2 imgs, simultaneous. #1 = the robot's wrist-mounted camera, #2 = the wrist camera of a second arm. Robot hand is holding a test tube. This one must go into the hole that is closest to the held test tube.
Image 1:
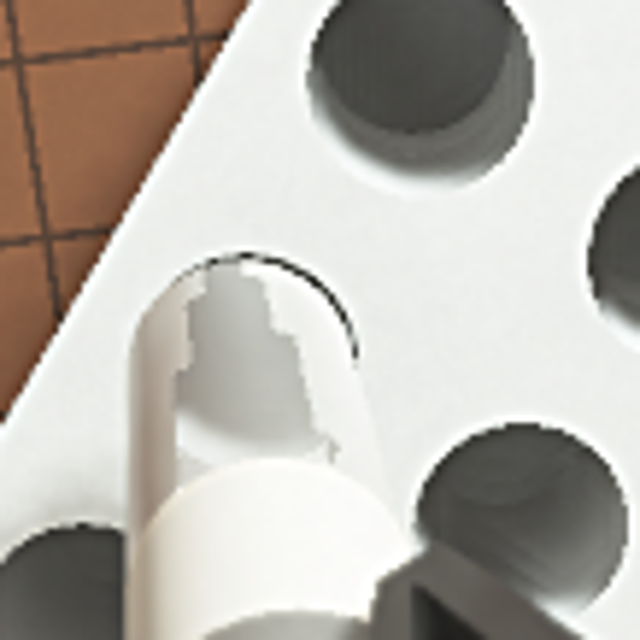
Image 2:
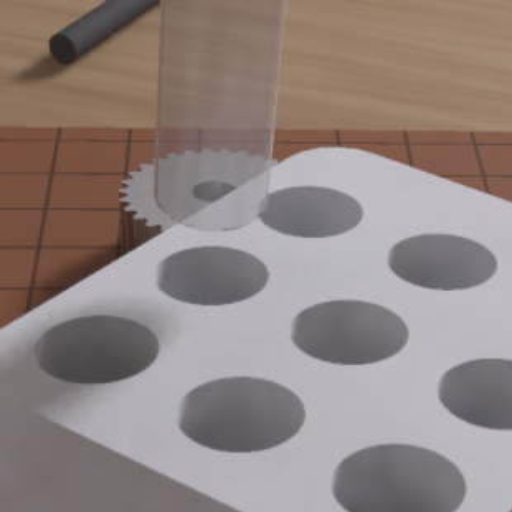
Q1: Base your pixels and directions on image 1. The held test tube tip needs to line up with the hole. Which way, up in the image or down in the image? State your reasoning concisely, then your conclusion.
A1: Tip at [239, 367], hole at [248, 363]
Gap along the axis ≈ 11.2 mm
Pushed straight in, it lands at [246, 338]
Its miss has a component of 25.8 px up in the image
Scale that way ≈ 12.83 px/mm
Offset = 25.8 / 12.83 = 2.0 mm
Answer: Down
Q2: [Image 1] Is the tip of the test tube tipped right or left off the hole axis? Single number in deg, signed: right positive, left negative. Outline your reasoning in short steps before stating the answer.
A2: Tip at [239, 367]
30 mm back along its center line: [259, 508]
If it were straight, that would be at [215, 467]
The difference has a component of 42.9 px right
At about 16.11 px/mm, that's 42.9 / 16.11 = 2.7 mm
Its tail end leans asin(2.7 / 30) = 5° that way, so its tip points left
Answer: -5
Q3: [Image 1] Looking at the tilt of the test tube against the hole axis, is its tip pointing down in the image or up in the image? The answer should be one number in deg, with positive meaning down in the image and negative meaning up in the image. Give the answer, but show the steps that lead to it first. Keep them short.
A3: Tip at [239, 367]
30 mm back along its center line: [259, 508]
If it were straight, that would be at [215, 467]
The difference has a component of 41.7 px down in the image
At about 15.66 px/mm, that's 41.7 / 15.66 = 2.7 mm
Its tail end leans asin(2.7 / 30) = 5° that way, so its tip points up in the image
Answer: -5
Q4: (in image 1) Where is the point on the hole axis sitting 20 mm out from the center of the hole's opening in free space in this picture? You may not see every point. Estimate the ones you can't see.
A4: [235, 422]
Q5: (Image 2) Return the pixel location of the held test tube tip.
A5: [210, 201]
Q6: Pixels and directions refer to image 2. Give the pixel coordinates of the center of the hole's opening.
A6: [211, 275]
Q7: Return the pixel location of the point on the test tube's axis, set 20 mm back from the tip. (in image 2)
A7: [218, 80]
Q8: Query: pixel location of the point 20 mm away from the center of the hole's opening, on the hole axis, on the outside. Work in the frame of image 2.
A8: [208, 153]
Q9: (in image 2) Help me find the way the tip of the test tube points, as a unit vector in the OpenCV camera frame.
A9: [-0.15, 0.73, 0.67]
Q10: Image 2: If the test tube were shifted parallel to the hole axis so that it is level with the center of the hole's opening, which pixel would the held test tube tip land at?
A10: [212, 268]
